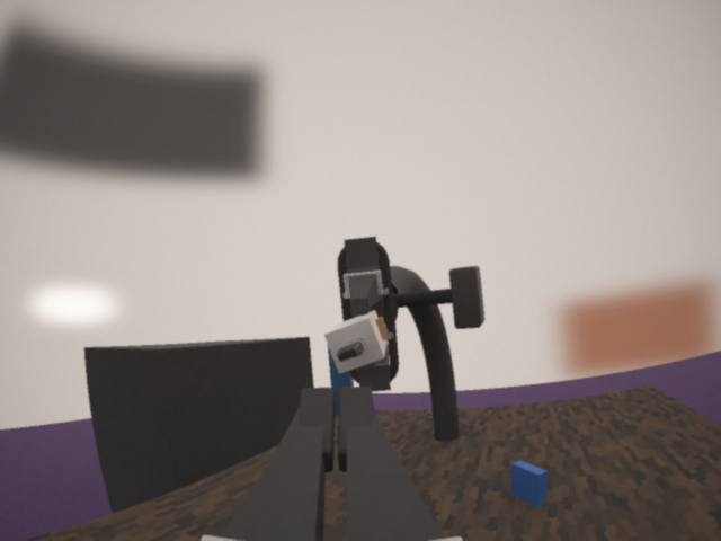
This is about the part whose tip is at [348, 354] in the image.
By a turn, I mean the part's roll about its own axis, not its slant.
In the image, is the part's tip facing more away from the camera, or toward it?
toward
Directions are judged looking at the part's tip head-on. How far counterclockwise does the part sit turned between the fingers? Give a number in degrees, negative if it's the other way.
15.3
